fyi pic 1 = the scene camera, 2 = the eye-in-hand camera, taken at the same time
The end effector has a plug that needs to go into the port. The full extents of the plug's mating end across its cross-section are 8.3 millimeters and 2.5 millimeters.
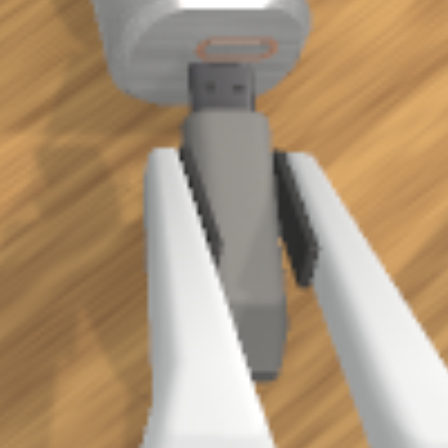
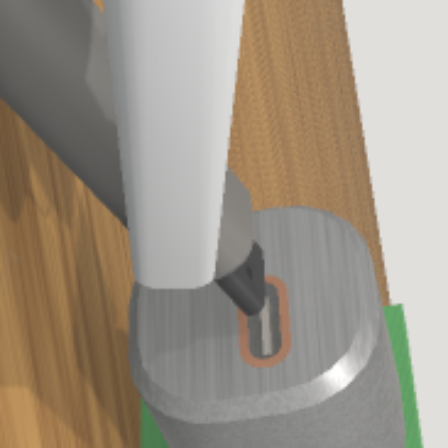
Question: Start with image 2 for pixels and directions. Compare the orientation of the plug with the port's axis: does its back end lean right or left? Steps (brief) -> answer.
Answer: Leading end at (254, 282)
30 mm back along its center line: (60, 63)
If it were straight, that would be at (166, 37)
The difference has a component of 110.5 px left
At about 13.3 px/mm, that's 110.5 / 13.3 = 8.3 mm
Its back end leans asin(8.3 / 30) = 16° that way, so its leading end points right
=> Left
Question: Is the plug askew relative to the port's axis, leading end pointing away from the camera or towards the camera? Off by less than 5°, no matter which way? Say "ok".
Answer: Towards
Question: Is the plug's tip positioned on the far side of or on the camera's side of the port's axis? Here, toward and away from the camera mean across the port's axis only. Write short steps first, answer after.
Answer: Image 2: leading end at (254, 282), port at (263, 320)
Image 1: leading end at (219, 65), port at (236, 48)
Let g be the gap along the axis, d the offset away from image 2's camera, and s the offset to the right in image 2
s ≈ 0.4 mm
In image 2 it looks 3.7 mm out along the axis: 0.61 g + 0.79 d = 3.7
In image 1 it looks 1.5 mm out along the axis: 0.83 g - 0.09 d - 0.54 s = 1.5
Solving: g = 2.4 mm, d = 2.8 mm
=> Far side
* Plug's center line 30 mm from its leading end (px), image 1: (240, 300)
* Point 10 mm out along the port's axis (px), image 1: (254, 114)
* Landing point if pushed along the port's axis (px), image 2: (259, 297)
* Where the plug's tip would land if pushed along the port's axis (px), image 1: (215, 49)
